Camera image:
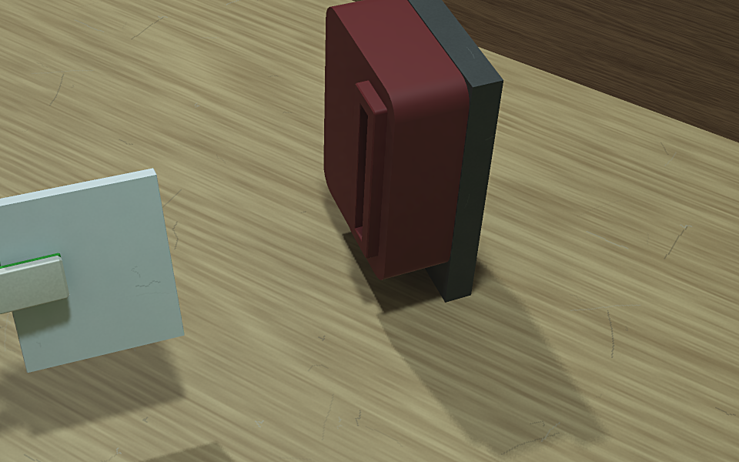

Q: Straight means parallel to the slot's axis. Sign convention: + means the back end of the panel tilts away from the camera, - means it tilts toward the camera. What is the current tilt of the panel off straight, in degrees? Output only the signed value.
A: +2
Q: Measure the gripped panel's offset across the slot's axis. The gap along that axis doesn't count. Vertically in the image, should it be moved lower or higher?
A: Higher
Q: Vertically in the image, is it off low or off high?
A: Low
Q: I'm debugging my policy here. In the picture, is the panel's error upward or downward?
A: Downward
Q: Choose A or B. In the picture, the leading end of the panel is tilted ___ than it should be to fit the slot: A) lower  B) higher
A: A
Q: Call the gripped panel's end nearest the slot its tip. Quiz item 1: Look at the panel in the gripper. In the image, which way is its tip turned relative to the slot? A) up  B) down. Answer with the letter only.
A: B
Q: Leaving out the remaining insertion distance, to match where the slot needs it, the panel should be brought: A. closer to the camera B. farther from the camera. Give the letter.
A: B
